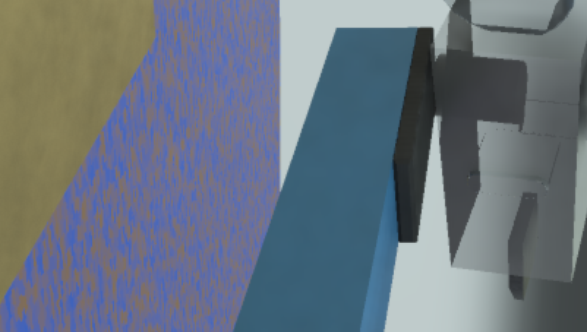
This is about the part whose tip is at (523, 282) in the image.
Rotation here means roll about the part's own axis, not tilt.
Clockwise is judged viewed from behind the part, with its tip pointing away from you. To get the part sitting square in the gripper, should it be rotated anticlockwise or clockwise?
anticlockwise
